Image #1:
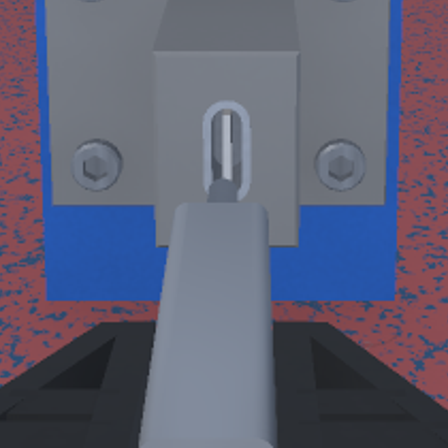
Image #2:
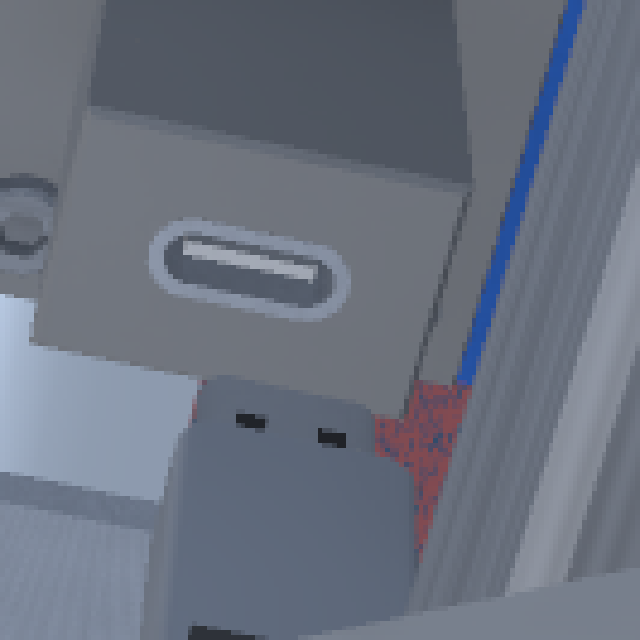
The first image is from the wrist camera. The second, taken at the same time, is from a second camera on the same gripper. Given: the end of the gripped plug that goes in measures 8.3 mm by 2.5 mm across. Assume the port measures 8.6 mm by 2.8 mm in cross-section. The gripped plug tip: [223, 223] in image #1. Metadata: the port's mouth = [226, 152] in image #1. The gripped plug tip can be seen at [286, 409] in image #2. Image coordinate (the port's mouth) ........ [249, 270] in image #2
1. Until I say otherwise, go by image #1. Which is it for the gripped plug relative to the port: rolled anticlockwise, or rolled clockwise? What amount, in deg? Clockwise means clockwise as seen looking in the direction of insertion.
0°
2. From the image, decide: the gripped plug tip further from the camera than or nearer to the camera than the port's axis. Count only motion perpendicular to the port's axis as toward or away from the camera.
Further
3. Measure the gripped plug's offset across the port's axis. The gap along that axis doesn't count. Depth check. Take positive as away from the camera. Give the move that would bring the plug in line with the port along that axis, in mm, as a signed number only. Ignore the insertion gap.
-2.1
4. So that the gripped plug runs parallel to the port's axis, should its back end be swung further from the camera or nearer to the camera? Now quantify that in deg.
Further, 1°
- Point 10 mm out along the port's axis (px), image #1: [223, 197]
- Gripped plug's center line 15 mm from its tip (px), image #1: [218, 312]
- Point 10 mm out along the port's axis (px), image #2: [243, 390]
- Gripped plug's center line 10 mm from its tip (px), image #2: [280, 552]
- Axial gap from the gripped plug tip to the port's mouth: 10.7 mm
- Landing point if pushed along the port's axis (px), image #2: [289, 279]
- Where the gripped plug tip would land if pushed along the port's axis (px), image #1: [226, 173]
